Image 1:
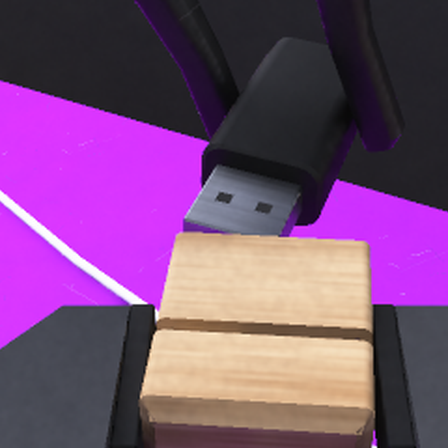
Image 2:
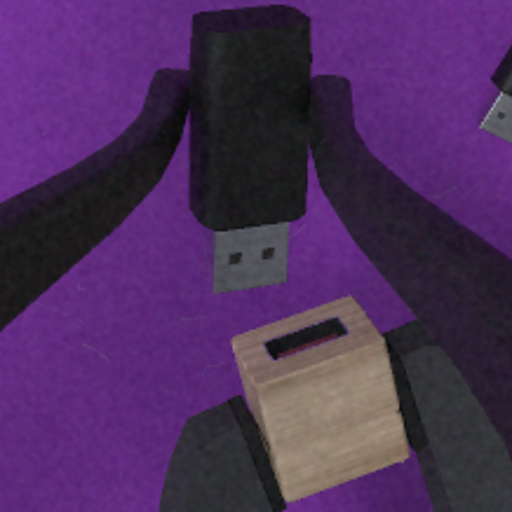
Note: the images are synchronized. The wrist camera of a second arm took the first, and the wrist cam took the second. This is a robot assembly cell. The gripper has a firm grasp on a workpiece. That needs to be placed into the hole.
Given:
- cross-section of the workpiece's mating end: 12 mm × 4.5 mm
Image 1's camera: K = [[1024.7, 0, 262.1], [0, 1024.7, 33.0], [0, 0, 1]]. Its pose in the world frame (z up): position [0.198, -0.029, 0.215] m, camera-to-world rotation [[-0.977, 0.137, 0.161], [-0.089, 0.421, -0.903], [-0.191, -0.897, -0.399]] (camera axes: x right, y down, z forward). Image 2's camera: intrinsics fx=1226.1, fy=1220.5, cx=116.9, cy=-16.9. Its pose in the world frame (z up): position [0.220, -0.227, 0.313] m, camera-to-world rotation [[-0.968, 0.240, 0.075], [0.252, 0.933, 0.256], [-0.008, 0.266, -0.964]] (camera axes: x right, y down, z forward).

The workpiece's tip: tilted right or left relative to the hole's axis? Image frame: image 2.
left
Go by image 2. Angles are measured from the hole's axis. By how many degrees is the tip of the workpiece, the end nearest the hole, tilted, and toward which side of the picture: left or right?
13.9° to the left
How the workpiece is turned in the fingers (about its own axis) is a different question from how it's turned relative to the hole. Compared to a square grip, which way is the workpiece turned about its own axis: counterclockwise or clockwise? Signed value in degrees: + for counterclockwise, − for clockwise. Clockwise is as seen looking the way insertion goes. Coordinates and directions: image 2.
23.5
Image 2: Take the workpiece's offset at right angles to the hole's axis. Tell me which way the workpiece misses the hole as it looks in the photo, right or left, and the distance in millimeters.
Left, 6.8 millimeters
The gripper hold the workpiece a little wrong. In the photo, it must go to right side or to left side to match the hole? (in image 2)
Right side
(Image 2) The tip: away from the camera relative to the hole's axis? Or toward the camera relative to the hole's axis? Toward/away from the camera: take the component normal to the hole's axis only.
away
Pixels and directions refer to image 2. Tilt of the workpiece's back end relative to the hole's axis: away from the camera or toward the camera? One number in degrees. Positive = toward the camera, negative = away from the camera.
-3.0
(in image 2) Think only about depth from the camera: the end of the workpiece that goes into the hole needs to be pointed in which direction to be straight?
Away from the camera
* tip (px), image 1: [227, 245]
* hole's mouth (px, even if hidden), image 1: [272, 281]
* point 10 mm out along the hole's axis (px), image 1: [277, 222]
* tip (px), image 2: [245, 282]
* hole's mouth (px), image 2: [305, 338]
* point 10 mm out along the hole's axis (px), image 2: [292, 285]
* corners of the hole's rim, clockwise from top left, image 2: [263, 343], [336, 316], [348, 333], [273, 360]
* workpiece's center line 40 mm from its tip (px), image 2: [250, 37]
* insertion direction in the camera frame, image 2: [0.25, 0.91, 0.33]
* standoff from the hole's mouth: 10.3 mm
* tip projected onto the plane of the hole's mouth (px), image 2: [260, 336]
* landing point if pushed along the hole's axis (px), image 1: [218, 306]
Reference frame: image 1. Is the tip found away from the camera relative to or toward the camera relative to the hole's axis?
away
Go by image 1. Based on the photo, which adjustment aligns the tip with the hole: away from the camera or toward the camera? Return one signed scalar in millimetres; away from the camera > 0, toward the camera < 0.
-4.8
